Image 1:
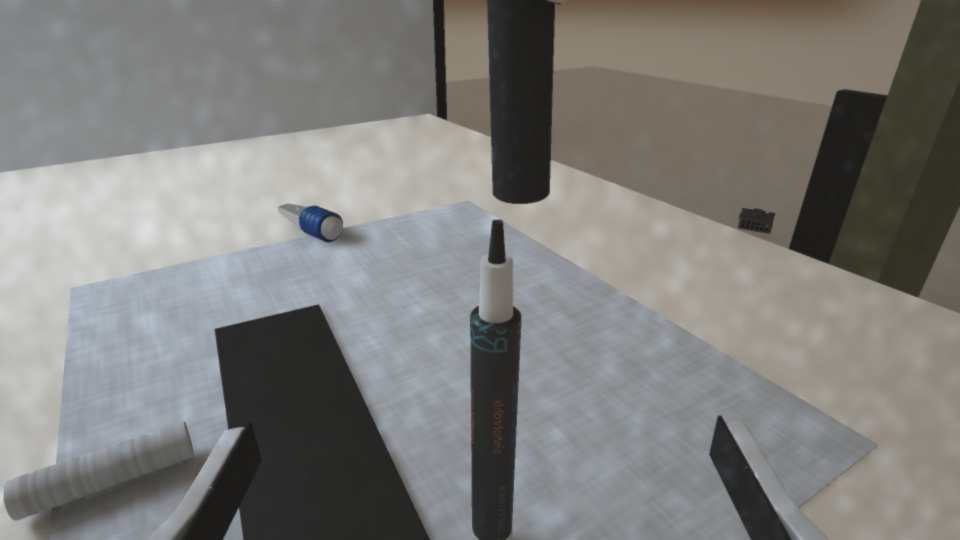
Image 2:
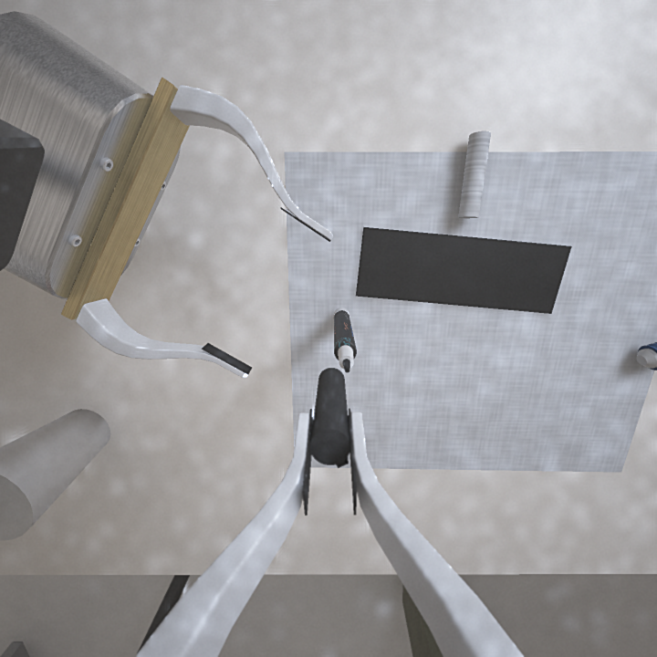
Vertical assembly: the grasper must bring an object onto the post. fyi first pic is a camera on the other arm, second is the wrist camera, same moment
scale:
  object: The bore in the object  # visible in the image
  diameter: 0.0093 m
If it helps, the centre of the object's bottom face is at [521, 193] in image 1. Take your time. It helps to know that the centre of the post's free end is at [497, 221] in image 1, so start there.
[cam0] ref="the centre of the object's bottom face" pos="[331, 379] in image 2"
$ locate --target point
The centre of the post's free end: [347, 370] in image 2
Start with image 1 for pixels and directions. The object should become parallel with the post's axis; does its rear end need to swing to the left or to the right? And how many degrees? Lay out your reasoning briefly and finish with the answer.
Leading end at [521, 193]
30 mm back along its center line: [521, 28]
If it were straight, that would be at [527, 27]
The difference has a component of 6.7 px to the left
At about 5.87 px/mm, that's 6.7 / 5.87 = 1.1 mm
Its rear end leans asin(1.1 / 30) = 2° that way, so its leading end points to the right
So: Right, 2°
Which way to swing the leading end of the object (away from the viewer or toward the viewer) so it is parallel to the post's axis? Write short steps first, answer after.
If it were straight, the object would be seen about 70° from end-on
It's seen about 68° from end-on
Its rear end leans 70 - 68 = 2° toward the viewer, so its leading end points away from the viewer
So: Toward
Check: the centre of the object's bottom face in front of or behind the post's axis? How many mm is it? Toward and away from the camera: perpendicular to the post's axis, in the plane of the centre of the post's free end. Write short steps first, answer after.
Image 1: leading end at [521, 193], post at [497, 221]
Image 2: leading end at [331, 379], post at [347, 370]
Let g be the gap along the axis, d the offset away from image 1's camera, and s the offset to the right in image 1
s ≈ 4.7 mm
In image 1 it looks 5.5 mm out along the axis: 0.92 g + 0.39 d - 0.01 s = 5.5
In image 2 it looks -7.2 mm across the axis (right is positive): 0.74 d - 0.67 s = -7.2
Solving: g = 8.3 mm, d = -5.5 mm
So: In front, 5.5 mm
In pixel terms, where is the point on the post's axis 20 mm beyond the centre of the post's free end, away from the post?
[499, 127]
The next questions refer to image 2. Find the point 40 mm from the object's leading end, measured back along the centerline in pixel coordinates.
[330, 431]
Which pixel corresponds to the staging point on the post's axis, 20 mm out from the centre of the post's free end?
[349, 391]
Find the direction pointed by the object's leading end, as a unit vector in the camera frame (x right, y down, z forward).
[0.02, -0.23, 0.97]
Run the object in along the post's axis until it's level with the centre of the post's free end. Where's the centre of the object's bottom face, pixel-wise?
[331, 371]
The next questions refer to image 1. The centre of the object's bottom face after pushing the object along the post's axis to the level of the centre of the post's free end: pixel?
[519, 232]
